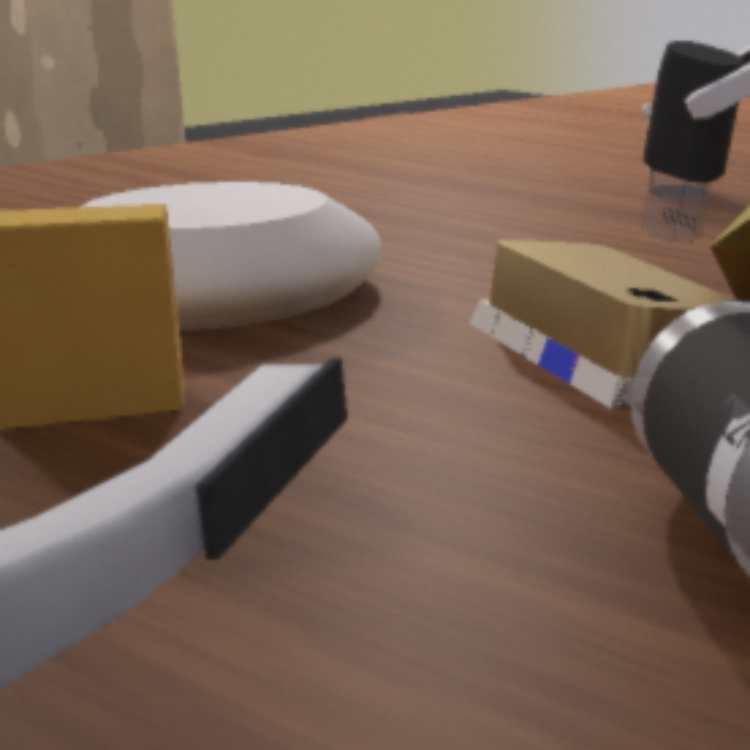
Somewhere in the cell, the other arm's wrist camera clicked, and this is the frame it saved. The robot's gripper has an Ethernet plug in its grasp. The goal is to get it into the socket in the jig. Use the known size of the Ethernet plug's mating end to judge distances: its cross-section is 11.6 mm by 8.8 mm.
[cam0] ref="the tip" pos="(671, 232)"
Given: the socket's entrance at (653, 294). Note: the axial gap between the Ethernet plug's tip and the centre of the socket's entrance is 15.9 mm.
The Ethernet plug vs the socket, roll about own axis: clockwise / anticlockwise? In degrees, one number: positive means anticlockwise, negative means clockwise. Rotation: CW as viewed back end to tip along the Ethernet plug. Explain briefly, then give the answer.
Across its tip, its midline runs from (646, 224) to (695, 241)
Matched to the socket, that would run from (658, 222) to (684, 244)
So it's rolled about 36° anticlockwise
=> 36
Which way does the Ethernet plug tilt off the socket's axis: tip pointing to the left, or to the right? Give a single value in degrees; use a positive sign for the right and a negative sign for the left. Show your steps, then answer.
Tip at (671, 232)
30 mm back along its center line: (696, 101)
If it were straight, that would be at (691, 94)
The difference has a component of 5.4 px to the right
At about 4.81 px/mm, that's 5.4 / 4.81 = 1.1 mm
Its back end leans asin(1.1 / 30) = 2° that way, so its tip points to the left
=> -2
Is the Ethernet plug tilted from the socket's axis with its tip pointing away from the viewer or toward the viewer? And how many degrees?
away, 14 degrees
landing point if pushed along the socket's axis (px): (660, 304)
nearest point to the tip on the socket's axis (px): (663, 225)
